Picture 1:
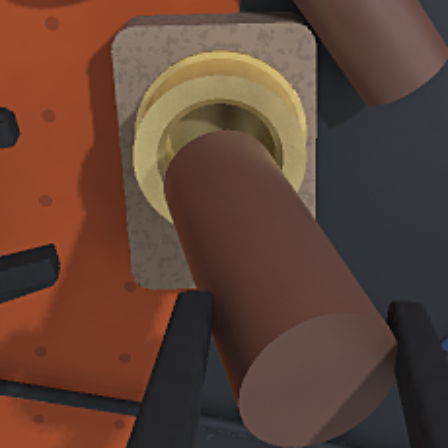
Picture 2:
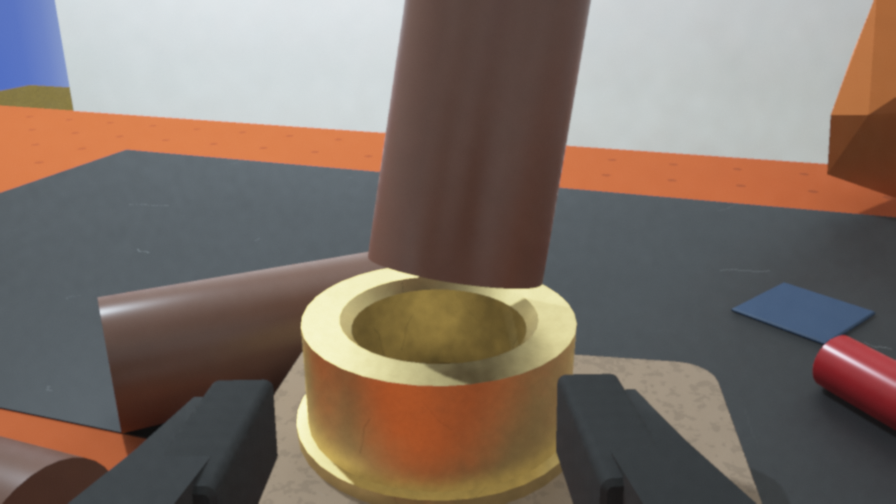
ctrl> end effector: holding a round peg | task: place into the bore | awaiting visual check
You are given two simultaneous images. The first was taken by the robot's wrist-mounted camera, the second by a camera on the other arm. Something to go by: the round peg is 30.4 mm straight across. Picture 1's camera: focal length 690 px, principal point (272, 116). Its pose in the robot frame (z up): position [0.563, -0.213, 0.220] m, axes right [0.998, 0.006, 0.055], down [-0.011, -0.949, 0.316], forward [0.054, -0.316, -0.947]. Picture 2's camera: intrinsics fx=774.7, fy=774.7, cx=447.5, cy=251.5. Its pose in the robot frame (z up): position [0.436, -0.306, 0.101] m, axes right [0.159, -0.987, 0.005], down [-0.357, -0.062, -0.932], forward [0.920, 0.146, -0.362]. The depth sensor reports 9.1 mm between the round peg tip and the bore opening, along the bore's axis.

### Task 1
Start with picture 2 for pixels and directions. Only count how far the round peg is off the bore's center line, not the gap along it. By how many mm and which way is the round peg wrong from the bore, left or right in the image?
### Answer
2.8 mm right
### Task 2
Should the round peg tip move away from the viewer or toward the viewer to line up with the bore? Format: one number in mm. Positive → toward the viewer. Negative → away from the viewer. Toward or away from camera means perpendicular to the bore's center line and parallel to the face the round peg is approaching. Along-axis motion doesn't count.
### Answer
-0.5
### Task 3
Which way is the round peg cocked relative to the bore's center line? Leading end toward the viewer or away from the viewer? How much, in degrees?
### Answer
14 degrees toward
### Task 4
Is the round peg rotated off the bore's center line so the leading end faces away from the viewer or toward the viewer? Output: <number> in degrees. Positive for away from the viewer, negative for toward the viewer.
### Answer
-14
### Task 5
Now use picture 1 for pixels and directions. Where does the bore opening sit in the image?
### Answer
(220, 158)
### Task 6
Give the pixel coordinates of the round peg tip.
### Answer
(220, 181)
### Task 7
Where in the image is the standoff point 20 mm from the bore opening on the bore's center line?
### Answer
(219, 188)
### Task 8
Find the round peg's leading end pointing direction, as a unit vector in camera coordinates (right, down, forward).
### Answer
[-0.31, -0.40, 0.86]
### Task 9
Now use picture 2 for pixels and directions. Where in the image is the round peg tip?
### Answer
(455, 269)
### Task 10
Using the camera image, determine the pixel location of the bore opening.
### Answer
(439, 314)
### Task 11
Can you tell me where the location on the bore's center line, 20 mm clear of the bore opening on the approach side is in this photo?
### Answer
(439, 207)
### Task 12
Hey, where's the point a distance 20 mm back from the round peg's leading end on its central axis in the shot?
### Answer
(473, 153)
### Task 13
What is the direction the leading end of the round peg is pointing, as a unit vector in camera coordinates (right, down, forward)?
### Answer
[-0.15, 0.98, 0.12]
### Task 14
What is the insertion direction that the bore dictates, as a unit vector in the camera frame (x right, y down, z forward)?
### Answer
[0.00, 0.93, 0.36]
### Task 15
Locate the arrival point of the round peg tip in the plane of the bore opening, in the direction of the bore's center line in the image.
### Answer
(454, 316)
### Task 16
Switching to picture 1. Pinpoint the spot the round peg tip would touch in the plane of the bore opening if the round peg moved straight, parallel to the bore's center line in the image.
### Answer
(220, 168)
